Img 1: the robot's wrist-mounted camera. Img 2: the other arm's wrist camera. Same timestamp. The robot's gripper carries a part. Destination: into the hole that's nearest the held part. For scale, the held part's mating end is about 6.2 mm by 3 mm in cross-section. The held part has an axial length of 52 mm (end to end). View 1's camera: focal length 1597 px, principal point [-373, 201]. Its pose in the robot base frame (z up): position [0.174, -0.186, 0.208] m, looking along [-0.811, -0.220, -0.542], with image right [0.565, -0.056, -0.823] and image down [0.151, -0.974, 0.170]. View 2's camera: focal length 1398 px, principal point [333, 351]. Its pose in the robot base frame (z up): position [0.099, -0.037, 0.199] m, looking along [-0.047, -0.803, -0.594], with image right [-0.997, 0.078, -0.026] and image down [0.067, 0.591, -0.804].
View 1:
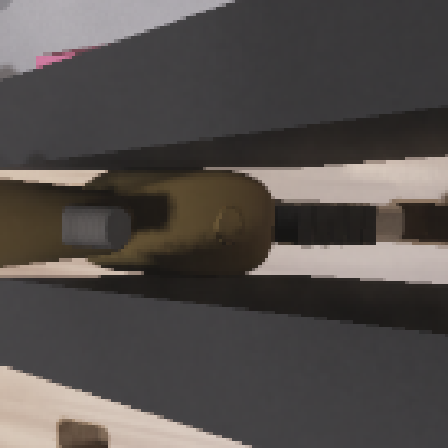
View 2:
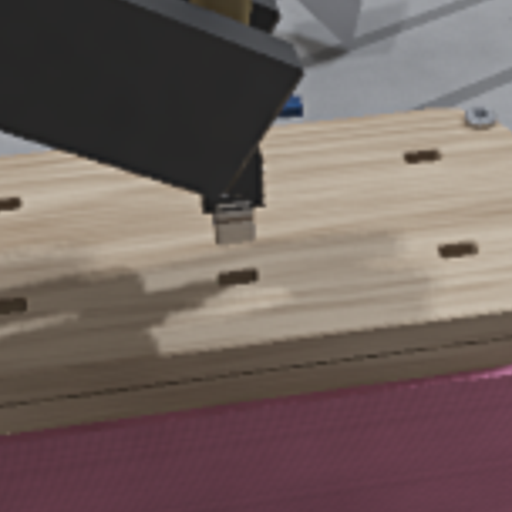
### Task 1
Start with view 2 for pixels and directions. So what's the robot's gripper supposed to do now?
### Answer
It's lined up and straight, so slide it straight in.

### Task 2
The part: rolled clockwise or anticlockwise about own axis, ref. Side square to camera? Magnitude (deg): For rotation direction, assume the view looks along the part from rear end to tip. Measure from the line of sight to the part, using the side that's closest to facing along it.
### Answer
Can't tell exactly from this view: probably between 10° clockwise and 20° anticlockwise. A closer look or another angle would help.
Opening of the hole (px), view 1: [424, 222]
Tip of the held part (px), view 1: [369, 221]
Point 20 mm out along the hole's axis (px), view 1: [282, 223]
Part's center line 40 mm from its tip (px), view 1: [33, 222]
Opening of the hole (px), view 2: [237, 276]
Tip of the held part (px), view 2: [234, 238]
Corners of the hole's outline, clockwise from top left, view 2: [215, 272], [255, 267], [259, 281], [217, 286]
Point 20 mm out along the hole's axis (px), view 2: [231, 177]
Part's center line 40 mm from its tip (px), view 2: [221, 11]
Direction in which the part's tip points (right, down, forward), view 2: [-0.01, 0.69, 0.72]
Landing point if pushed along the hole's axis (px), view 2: [237, 276]
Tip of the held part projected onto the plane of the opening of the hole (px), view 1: [424, 221]

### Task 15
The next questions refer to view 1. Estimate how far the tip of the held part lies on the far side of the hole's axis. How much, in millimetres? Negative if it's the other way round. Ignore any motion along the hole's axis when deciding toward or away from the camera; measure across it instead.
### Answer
0.0
